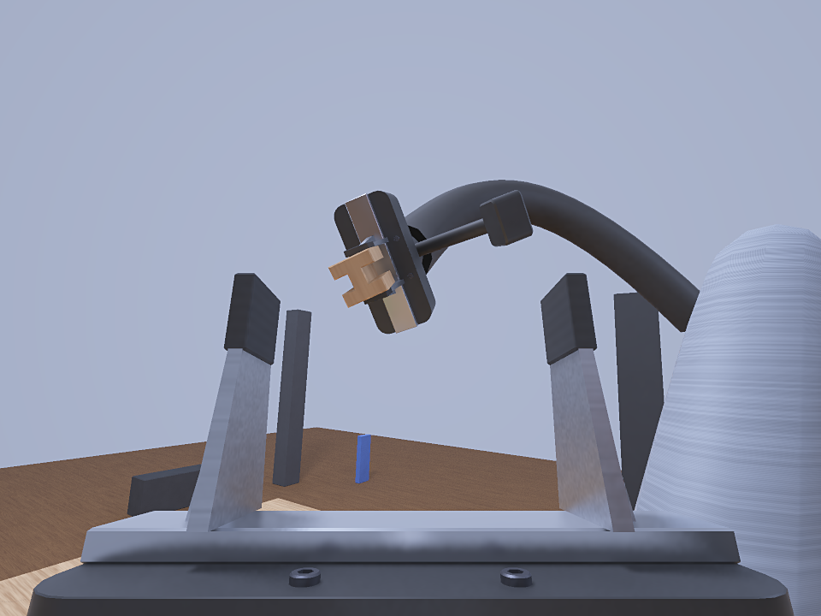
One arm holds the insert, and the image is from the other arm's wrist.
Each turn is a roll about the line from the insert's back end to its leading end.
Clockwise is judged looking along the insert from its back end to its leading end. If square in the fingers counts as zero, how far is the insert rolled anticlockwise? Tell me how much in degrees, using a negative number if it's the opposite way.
-4
